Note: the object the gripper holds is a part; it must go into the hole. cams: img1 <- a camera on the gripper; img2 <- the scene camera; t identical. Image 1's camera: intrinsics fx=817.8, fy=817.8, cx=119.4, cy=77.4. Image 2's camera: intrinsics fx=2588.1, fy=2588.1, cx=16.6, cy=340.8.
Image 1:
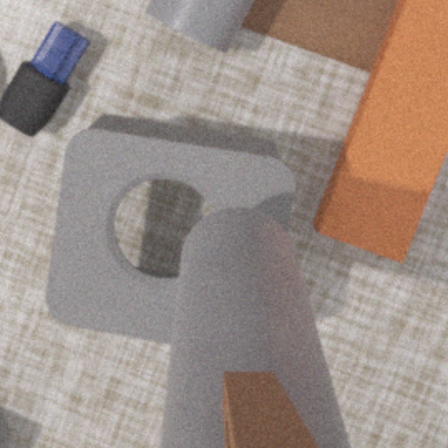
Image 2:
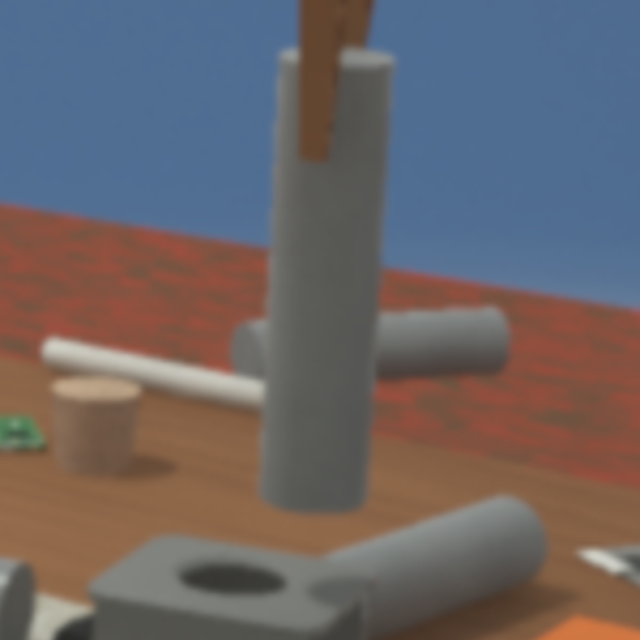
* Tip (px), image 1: (238, 262)
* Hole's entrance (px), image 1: (164, 230)
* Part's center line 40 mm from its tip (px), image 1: (244, 341)
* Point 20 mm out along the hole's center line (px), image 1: (158, 253)
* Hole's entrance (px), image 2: (233, 575)
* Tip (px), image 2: (312, 496)
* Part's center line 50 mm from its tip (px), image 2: (323, 295)
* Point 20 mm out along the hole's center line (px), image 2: (237, 496)
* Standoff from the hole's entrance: 2.24 cm
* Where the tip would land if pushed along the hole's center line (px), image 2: (308, 585)
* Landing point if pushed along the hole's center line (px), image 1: (236, 235)
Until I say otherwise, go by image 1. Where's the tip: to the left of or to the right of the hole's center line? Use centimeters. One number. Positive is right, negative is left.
1.85
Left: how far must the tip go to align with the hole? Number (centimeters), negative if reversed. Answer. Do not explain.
1.85
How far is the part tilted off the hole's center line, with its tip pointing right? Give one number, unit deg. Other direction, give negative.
-0.5
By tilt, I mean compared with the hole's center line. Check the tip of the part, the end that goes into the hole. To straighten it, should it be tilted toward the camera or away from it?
Away from it
